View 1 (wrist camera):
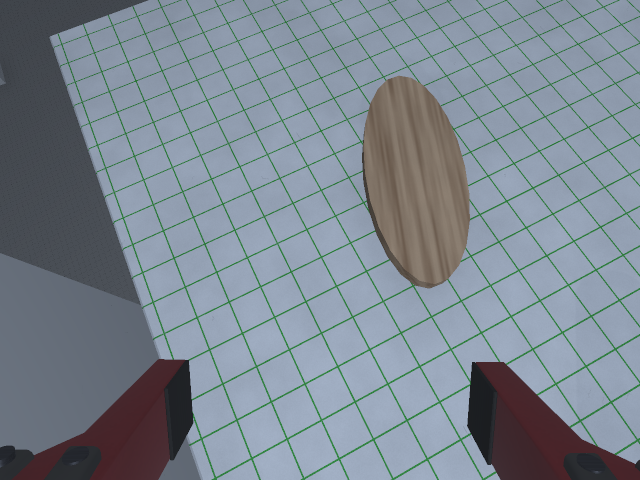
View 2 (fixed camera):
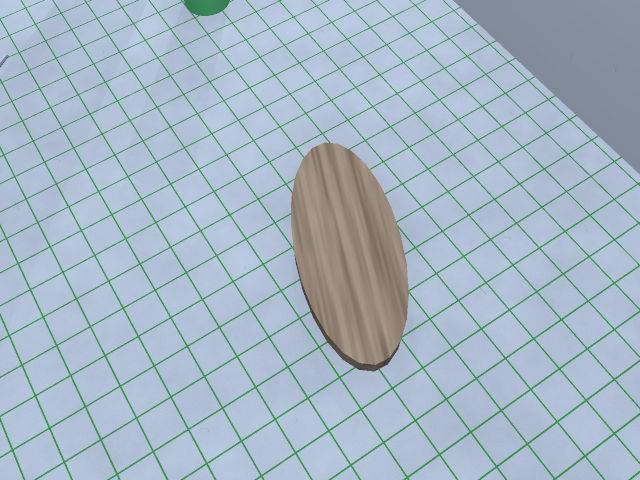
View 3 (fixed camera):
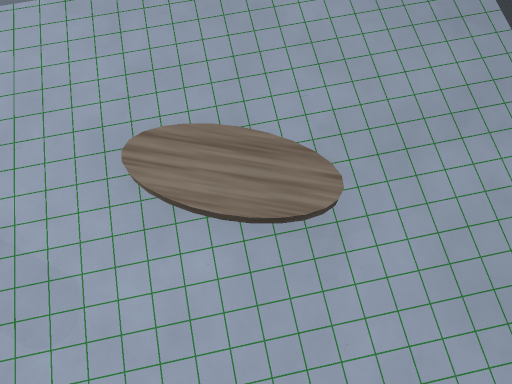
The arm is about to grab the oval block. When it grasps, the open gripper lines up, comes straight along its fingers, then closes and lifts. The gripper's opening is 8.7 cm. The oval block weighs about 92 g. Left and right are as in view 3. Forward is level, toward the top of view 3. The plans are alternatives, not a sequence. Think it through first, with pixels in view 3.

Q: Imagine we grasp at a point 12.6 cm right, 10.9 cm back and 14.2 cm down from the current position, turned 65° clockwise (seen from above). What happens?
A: Open fingertips: [173, 191] and [280, 174]
Their height above the table: 0.1 cm
Way in: a finger hits the oval block at [155, 164].
Answer: A finger hits the oval block on the way in.

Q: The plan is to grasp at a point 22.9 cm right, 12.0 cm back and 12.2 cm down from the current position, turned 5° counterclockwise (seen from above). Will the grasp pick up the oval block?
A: Open fingertips: [356, 241] and [366, 135]
Their height above the table: 2.1 cm
Way in: clear.
Between the pads: nothing. They close 0.3 cm to the side of it.
Answer: No

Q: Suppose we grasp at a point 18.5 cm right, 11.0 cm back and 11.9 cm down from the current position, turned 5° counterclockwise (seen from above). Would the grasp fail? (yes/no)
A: Open fingertips: [293, 227] and [309, 122]
Their height above the table: 2.5 cm
Way in: clear.
Between the pads: nothing. They close 0.5 cm short of it.
Answer: yes
